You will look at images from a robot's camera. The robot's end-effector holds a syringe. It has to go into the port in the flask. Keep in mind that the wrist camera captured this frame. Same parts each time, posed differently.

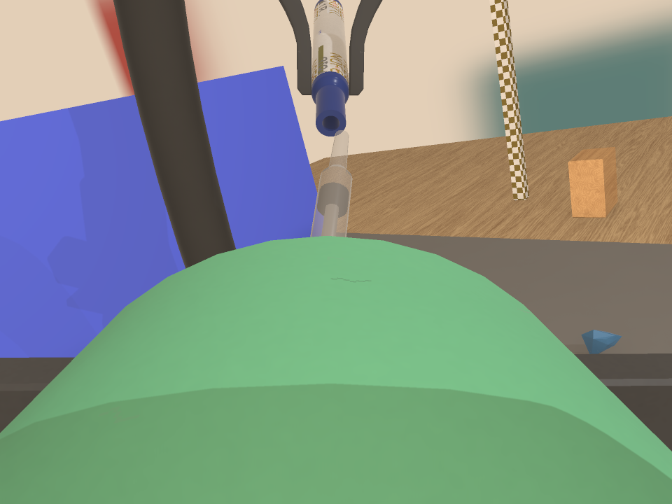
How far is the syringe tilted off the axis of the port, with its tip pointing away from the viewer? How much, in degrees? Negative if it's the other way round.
-6

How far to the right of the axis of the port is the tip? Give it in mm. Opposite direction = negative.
4

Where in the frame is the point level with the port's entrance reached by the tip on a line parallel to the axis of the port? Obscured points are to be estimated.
(340, 109)

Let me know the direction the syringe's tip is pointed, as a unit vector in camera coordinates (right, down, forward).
[0.10, -0.80, 0.59]

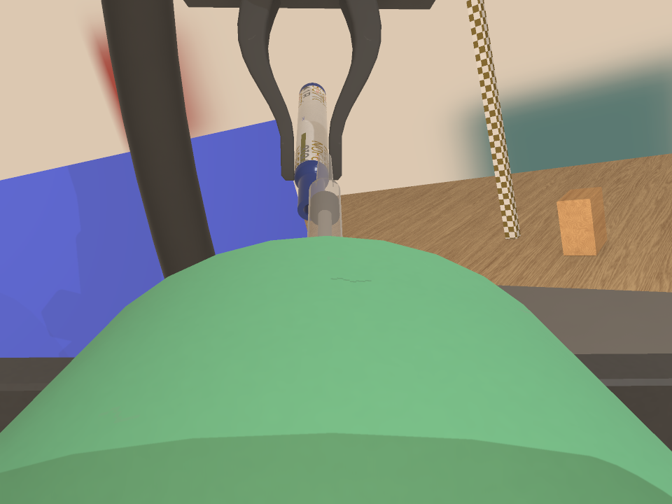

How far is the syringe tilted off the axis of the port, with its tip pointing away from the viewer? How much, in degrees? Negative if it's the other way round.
0

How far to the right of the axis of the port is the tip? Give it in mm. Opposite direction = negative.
5

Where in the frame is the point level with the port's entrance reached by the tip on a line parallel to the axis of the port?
(324, 149)

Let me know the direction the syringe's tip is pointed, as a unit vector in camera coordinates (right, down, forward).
[-0.02, -0.68, 0.74]

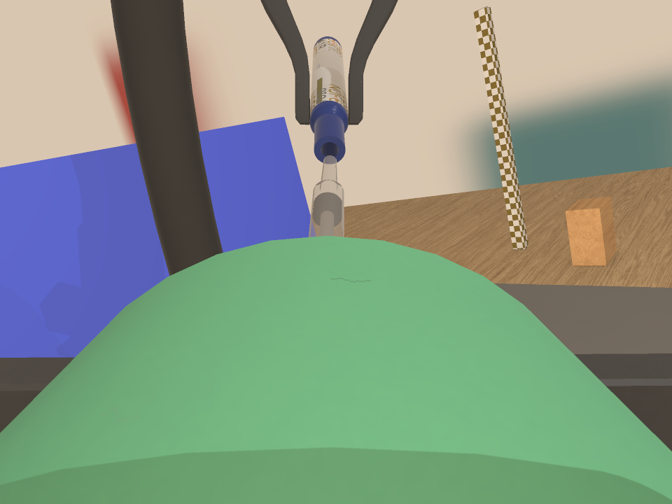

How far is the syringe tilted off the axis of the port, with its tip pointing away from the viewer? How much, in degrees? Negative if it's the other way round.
0

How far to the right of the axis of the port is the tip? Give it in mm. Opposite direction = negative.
0

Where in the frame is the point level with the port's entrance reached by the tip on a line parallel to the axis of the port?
(330, 156)

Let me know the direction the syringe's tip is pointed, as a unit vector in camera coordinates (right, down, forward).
[0.02, -0.66, 0.76]

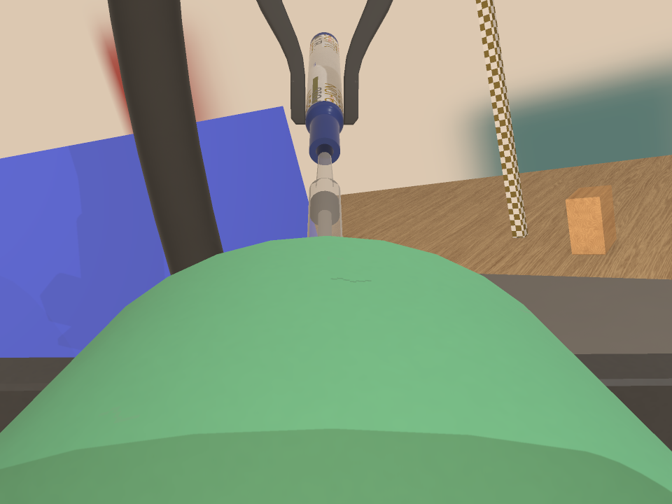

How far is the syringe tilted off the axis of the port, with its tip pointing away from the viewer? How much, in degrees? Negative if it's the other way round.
0

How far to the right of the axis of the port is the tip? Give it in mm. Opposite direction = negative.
0

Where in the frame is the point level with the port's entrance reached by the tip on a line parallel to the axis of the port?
(324, 151)

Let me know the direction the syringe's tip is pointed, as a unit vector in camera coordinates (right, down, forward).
[-0.02, -0.68, 0.74]

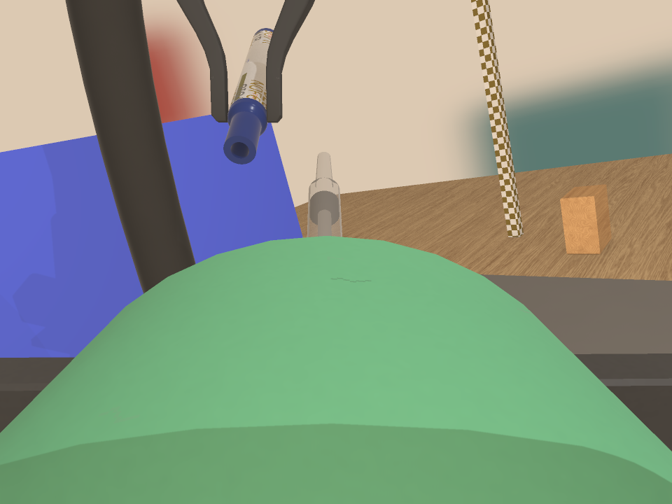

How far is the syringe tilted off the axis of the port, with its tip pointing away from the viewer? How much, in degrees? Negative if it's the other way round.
0

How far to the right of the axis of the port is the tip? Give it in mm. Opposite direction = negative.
28

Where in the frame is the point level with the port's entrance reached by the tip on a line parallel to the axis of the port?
(323, 157)

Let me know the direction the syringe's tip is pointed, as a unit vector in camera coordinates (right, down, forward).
[-0.02, -0.68, 0.74]

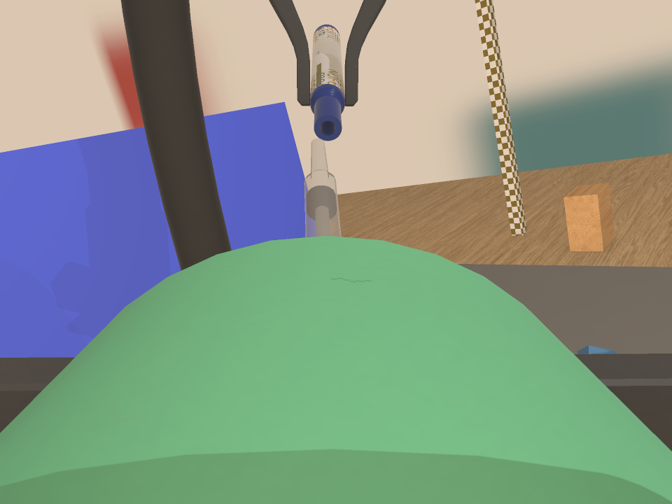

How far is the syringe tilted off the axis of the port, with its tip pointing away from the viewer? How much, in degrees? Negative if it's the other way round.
-7

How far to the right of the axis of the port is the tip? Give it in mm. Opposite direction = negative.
-4

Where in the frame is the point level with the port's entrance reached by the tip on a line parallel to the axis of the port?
(318, 107)

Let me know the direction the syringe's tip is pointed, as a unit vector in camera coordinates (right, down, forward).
[-0.06, -0.76, 0.65]
